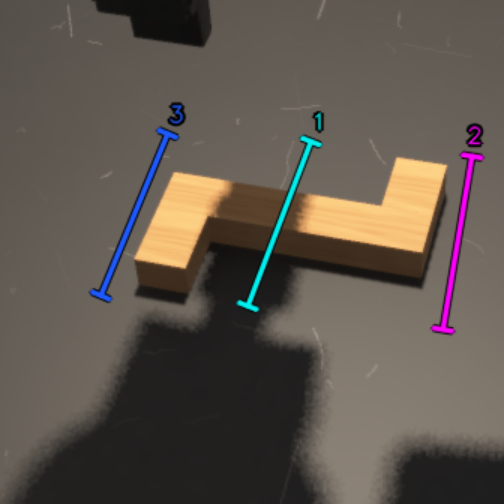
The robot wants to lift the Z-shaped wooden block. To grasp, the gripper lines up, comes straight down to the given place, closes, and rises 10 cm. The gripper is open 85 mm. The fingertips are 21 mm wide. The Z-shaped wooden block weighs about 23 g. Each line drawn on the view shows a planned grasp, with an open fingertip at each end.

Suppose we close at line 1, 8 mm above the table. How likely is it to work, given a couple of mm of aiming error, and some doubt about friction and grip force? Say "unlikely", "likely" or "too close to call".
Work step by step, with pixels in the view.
Open fingertips: [247, 306] and [310, 141]
Way in: clear.
The fingers overlap it by 6 mm from their tips.
Width at the pads: 18 mm
Once gripped, the pads press on it head-on.
Weight: about 23 g
Center of mass: [295, 224], 5 mm horizontally from the middle of where it's gripped
The pads can hold that.
Answer: likely
